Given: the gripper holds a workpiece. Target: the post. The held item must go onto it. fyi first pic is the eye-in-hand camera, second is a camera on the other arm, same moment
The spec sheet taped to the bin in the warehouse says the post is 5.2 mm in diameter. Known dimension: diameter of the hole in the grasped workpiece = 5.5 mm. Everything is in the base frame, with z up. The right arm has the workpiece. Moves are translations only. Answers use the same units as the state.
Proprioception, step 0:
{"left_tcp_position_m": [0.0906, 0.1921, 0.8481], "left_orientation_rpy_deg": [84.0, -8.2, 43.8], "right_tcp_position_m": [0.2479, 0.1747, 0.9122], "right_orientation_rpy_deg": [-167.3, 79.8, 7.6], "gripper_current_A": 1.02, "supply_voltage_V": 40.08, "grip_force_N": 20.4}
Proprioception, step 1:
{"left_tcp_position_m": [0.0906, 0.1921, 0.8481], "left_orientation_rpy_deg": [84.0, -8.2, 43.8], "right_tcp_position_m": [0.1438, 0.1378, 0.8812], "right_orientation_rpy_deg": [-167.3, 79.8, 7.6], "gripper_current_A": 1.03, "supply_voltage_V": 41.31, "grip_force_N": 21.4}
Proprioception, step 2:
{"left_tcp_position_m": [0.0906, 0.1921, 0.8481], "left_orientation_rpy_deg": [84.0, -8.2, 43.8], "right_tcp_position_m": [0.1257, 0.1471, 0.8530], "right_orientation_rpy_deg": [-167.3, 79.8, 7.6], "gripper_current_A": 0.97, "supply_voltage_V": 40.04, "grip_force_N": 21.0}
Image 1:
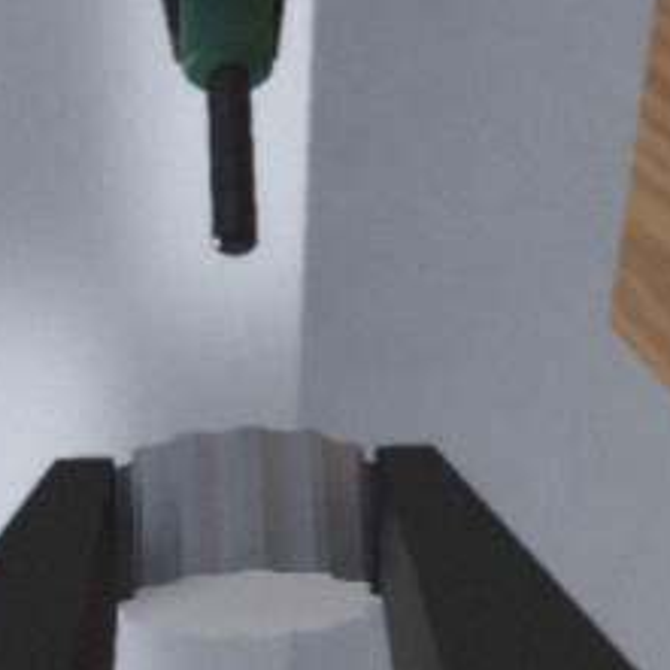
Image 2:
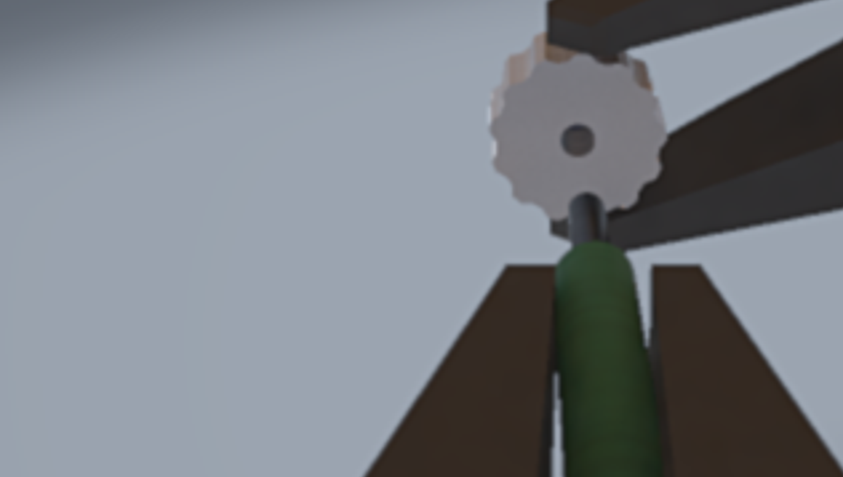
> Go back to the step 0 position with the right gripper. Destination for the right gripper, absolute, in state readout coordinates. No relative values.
[0.2479, 0.1747, 0.9122]
